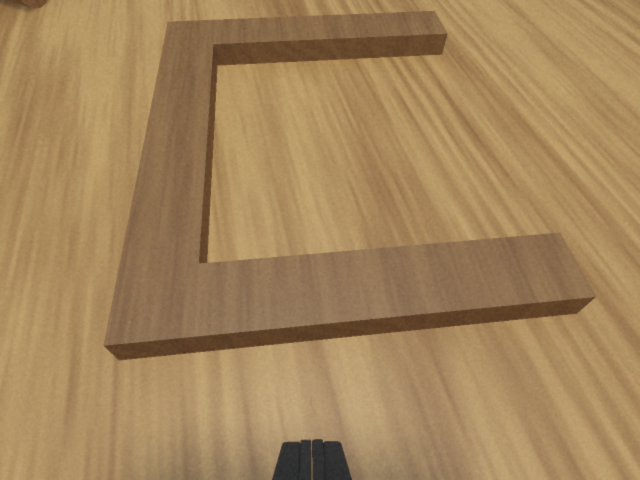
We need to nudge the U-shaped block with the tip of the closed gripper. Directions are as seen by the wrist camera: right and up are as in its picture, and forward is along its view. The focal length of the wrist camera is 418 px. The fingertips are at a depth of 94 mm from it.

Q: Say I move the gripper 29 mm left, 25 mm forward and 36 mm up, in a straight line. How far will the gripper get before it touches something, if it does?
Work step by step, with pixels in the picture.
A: Path of the gripper's tip: (311, 452) to (211, 282)
Height above the table: 6 mm to 6 mm
After 31 mm, a finger hits the U-shaped block at (227, 335).
Answer: About 31 mm

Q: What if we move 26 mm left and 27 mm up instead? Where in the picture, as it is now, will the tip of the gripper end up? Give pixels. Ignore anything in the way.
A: (198, 334)

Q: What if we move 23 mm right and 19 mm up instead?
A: (413, 366)

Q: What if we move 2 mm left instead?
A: (301, 452)

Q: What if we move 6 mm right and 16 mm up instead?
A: (338, 380)
